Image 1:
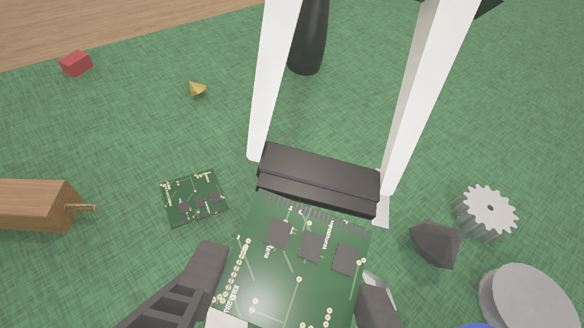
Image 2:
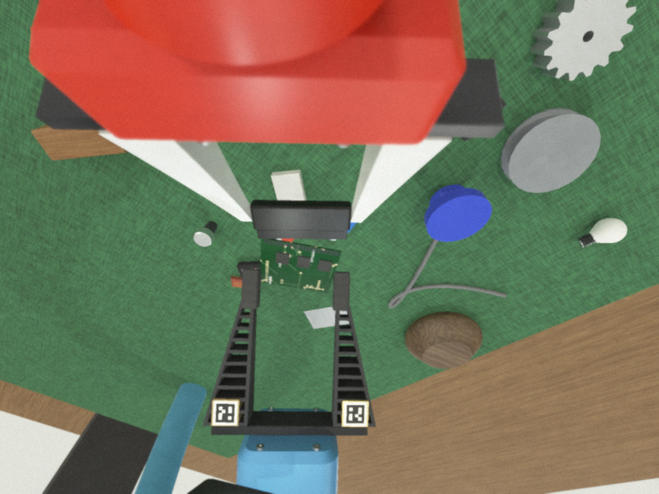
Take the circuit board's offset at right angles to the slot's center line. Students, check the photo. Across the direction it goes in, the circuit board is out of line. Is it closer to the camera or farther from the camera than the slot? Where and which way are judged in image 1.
Closer
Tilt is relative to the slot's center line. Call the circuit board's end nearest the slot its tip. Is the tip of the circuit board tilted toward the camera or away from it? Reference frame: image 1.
toward
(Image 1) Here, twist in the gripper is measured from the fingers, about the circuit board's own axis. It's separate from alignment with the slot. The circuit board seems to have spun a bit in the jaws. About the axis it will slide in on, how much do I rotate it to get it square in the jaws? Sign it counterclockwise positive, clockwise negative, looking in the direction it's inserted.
-5°
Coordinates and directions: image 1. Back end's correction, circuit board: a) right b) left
a
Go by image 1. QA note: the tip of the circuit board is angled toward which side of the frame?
Right
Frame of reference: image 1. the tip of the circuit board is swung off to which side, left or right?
right
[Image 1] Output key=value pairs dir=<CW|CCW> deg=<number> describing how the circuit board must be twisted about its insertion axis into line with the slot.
dir=CW deg=4
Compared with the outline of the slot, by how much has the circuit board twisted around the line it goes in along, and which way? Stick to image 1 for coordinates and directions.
Anticlockwise, 4°.
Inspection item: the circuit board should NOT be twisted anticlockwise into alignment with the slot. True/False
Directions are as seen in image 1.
True
